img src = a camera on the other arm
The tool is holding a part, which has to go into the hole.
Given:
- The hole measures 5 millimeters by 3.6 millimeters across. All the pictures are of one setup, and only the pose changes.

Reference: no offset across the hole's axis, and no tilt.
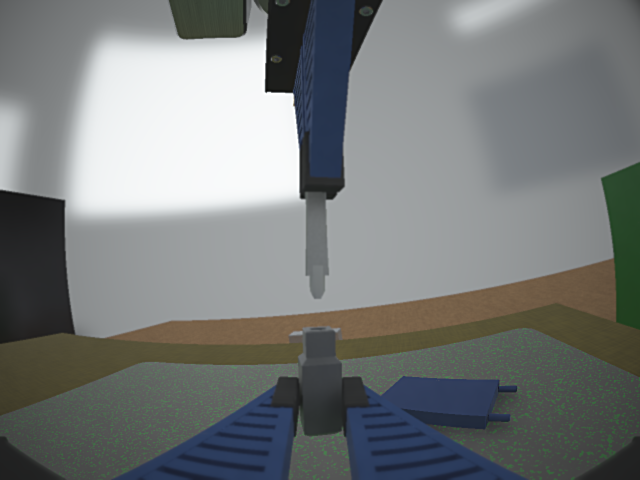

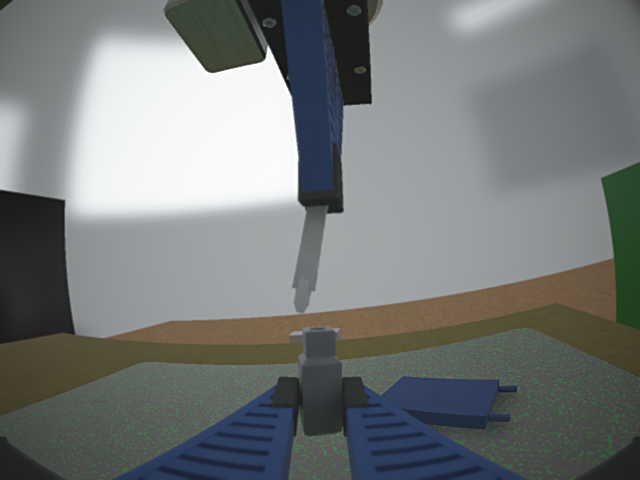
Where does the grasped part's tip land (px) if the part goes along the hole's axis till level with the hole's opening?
(300, 329)

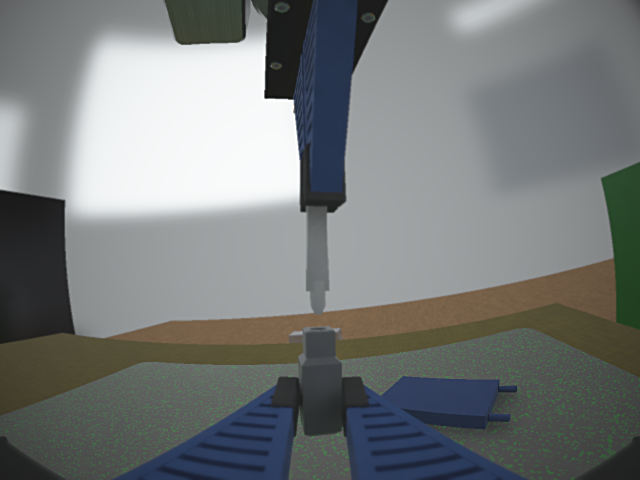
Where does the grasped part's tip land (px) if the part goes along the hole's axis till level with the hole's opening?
(318, 328)

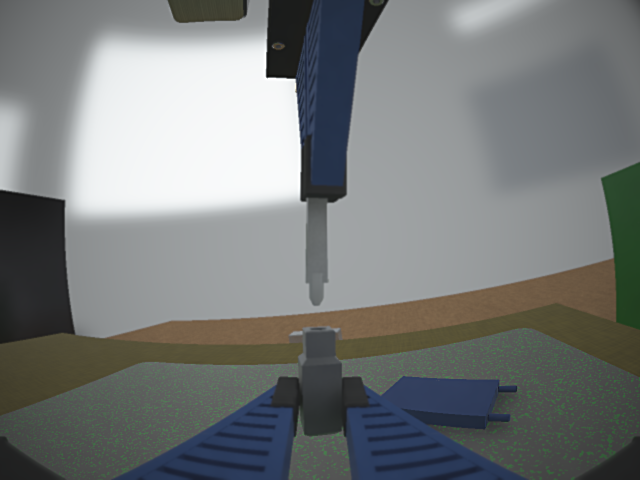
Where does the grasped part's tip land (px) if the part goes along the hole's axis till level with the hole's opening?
(316, 327)

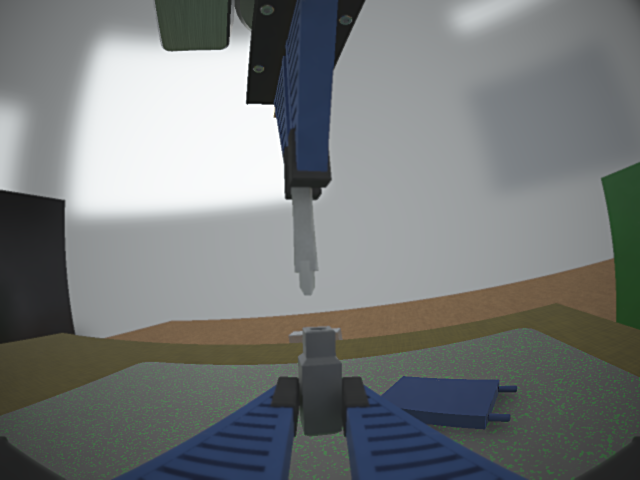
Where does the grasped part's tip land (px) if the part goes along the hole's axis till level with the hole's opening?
(308, 330)
